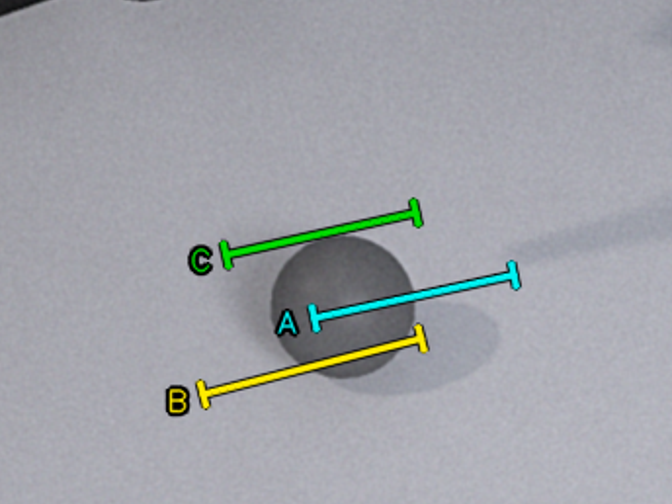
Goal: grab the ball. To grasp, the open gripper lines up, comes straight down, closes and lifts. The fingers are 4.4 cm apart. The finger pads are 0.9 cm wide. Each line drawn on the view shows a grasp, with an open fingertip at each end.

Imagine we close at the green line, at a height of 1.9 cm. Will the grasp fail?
Yes
